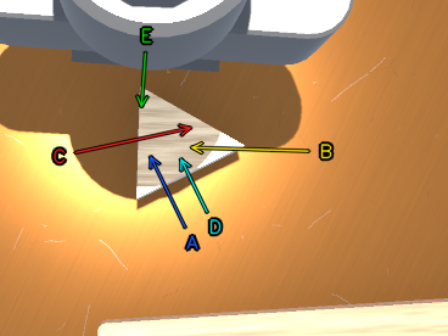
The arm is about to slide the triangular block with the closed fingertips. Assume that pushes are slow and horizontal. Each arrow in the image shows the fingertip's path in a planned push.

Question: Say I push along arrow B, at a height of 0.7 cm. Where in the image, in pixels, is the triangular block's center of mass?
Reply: (172, 146)

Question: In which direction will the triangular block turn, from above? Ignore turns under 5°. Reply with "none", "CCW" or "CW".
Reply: none
